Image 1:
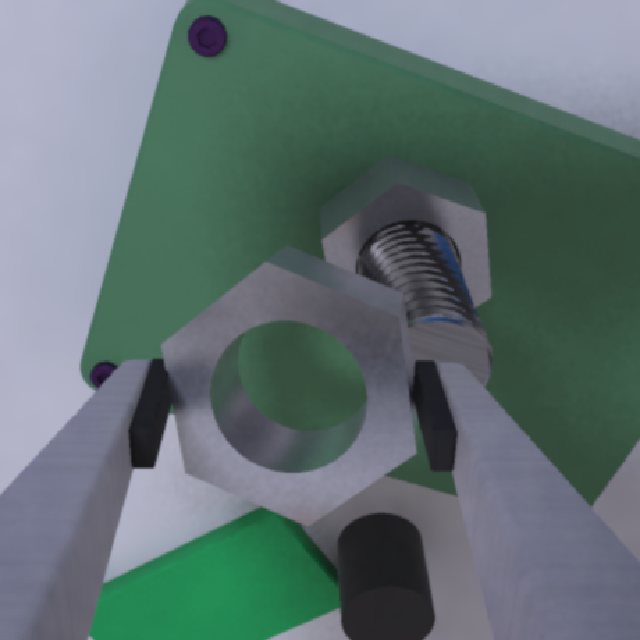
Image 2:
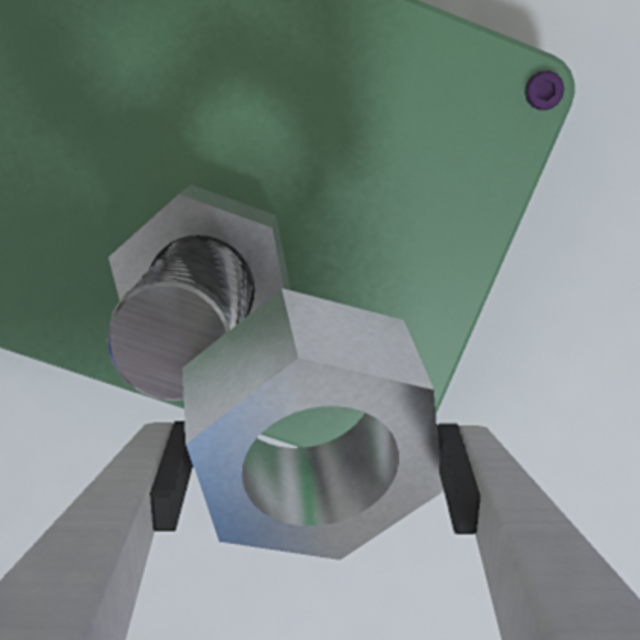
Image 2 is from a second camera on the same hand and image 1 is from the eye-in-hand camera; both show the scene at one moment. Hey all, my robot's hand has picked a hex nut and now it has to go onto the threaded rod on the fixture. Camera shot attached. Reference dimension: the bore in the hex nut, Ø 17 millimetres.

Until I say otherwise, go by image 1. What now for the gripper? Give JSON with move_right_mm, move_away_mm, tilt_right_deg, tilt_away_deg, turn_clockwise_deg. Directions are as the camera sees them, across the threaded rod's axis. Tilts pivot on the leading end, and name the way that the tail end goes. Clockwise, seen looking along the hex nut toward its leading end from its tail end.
{"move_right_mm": 15.7, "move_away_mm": 6.9, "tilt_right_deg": 6, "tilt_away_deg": 18, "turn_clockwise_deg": 0}
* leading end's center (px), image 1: x=306, y=365
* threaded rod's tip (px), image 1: x=433, y=369
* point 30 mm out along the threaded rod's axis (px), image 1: x=474, y=532
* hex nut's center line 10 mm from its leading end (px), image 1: x=293, y=388
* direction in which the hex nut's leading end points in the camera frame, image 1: [0.15, -0.23, 0.96]
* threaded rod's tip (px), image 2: x=169, y=343
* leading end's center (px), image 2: x=303, y=393
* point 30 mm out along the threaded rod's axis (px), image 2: x=115, y=438
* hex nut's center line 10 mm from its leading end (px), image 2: x=316, y=447
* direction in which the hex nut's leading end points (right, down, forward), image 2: [-0.15, -0.60, 0.79]
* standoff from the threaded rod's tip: 5.8 mm
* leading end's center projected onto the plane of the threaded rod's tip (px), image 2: x=304, y=377
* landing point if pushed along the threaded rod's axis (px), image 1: x=305, y=340
